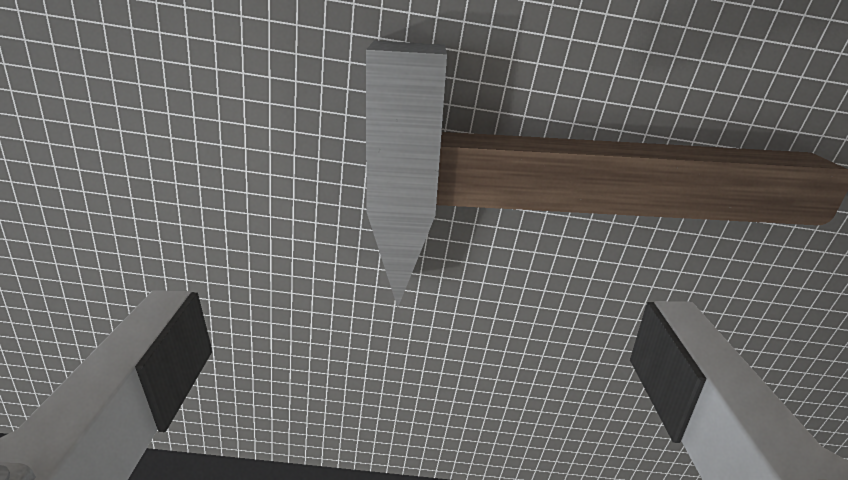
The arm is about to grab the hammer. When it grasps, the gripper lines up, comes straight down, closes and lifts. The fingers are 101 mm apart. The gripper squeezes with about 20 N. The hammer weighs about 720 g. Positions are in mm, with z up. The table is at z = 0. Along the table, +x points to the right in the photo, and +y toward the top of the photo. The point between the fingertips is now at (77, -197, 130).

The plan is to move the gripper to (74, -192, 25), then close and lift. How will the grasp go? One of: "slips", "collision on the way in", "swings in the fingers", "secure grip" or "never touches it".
secure grip

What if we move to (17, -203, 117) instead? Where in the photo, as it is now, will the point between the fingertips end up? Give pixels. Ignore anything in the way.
(196, 312)

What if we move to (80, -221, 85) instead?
(433, 296)

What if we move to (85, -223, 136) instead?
(454, 424)

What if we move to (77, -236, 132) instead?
(422, 445)
